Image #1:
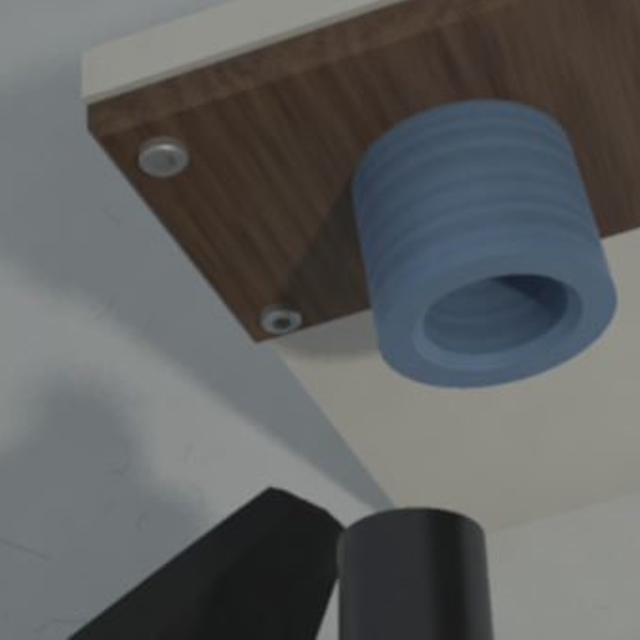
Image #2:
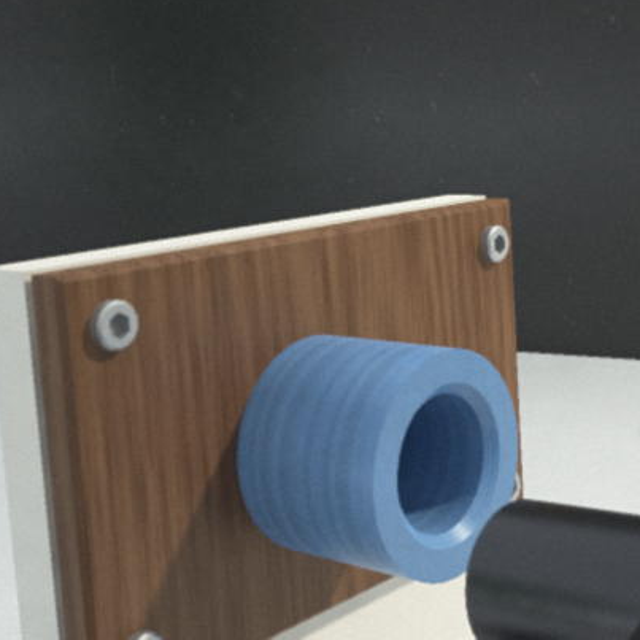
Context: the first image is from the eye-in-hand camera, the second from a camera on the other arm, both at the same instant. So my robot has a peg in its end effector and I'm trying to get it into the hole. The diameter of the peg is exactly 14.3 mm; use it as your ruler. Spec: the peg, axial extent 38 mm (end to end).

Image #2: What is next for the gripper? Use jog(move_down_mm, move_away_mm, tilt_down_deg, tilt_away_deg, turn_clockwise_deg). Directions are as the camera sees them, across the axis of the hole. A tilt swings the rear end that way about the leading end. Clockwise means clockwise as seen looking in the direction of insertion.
jog(-9.2, 10.7, 2, 7, 0)
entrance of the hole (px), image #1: (498, 324)
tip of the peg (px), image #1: (411, 542)
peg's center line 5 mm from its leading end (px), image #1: (414, 592)
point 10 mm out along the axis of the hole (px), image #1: (519, 411)
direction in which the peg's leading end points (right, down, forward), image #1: [-0.05, -0.76, 0.65]
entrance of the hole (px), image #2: (450, 465)
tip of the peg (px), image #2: (520, 580)
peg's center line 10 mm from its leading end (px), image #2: (611, 598)
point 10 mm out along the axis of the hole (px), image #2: (529, 479)
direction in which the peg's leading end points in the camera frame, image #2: [-0.69, 0.03, 0.72]
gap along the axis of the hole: 18.0 mm
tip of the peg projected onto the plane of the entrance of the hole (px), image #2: (368, 543)
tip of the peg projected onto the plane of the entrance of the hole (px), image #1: (383, 380)
